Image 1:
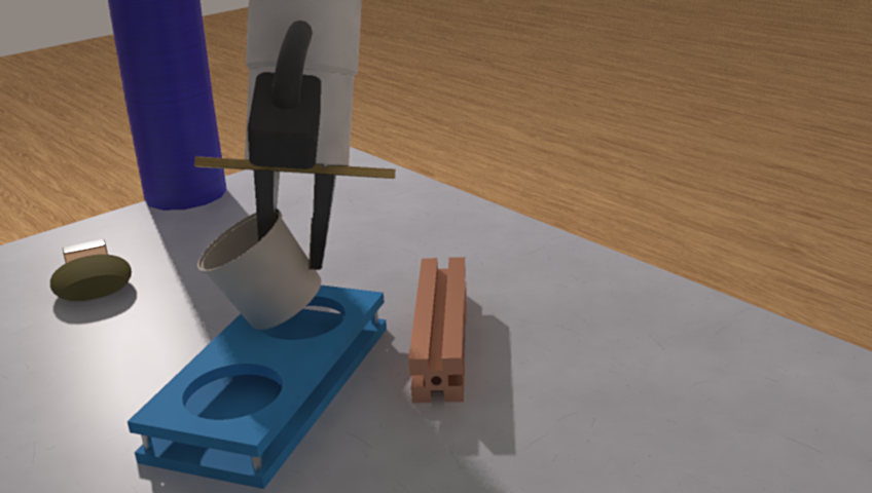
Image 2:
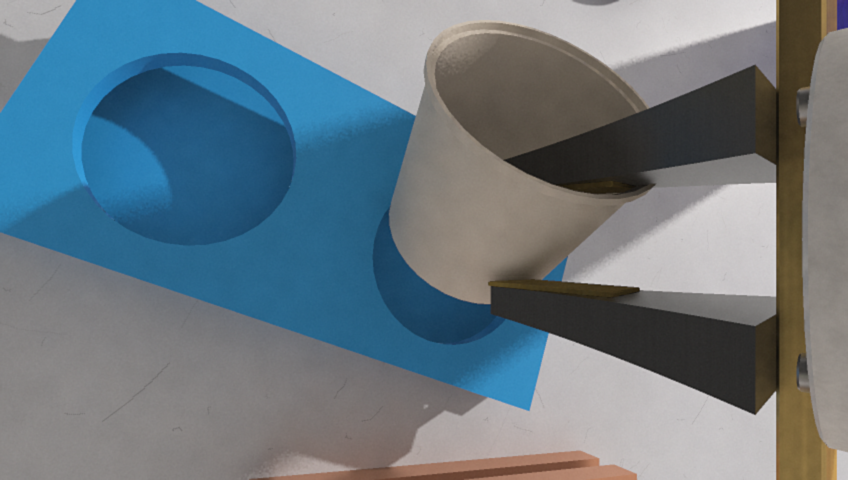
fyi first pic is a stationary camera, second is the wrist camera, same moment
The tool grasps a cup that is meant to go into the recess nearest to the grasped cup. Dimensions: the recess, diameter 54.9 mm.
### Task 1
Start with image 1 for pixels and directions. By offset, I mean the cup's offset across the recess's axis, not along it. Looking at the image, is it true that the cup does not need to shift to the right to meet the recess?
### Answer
No

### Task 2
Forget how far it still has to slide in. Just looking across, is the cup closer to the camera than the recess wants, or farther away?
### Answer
farther away

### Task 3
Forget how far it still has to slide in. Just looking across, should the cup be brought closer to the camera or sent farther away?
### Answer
closer

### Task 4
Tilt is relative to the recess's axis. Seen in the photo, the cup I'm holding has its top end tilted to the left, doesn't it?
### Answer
Yes

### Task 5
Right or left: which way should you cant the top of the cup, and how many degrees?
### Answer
Right, 26 degrees

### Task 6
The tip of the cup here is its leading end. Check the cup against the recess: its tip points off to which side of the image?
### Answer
Right
